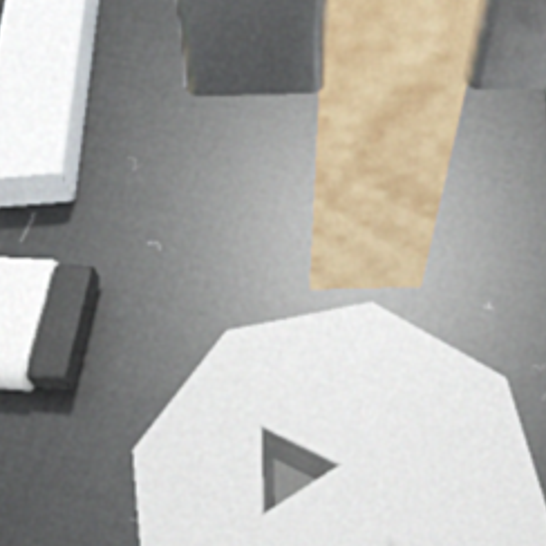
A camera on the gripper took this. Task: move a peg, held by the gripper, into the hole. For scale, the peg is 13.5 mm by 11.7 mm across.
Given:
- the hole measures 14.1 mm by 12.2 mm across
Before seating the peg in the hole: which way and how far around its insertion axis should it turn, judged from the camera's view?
counterclockwise 30°
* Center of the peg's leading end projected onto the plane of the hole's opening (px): (375, 394)
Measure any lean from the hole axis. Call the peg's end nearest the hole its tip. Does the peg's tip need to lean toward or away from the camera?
It needs to lean away from the camera.
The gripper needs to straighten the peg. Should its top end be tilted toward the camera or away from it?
toward
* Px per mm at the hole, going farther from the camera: 6.3
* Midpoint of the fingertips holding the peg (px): (389, 61)
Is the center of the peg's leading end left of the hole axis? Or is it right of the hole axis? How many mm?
16.0 mm right
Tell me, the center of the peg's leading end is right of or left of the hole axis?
Right
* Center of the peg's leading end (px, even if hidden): (362, 264)
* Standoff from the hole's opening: 42.5 mm
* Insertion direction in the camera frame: [0.15, 0.53, 0.84]
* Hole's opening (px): (287, 467)
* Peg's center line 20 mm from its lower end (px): (375, 160)
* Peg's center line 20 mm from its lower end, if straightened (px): (352, 172)
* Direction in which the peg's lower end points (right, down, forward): [0.02, 0.59, 0.81]
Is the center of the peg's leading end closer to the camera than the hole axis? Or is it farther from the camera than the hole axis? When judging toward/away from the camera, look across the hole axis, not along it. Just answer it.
Farther
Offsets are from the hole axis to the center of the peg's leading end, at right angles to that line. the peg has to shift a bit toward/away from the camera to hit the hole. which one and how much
toward, 8.8 mm
